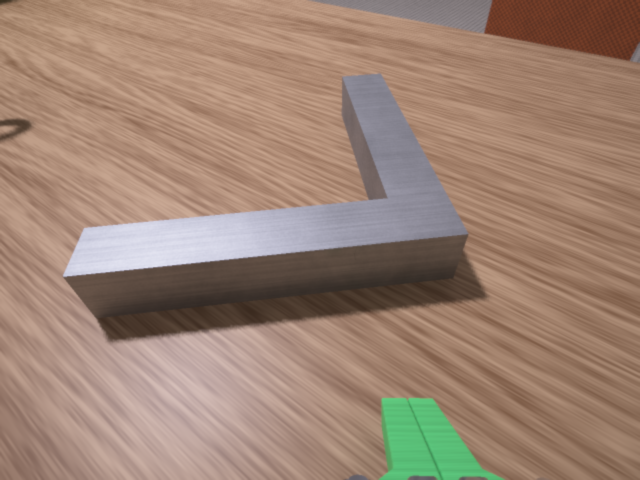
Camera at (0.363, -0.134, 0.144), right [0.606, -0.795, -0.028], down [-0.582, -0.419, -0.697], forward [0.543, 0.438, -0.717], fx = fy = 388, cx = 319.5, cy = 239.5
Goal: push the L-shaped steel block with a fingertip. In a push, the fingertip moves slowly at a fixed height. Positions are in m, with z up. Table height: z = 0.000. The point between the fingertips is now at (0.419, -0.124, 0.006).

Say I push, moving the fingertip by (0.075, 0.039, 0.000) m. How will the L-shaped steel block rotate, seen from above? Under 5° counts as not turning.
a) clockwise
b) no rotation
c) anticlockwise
c
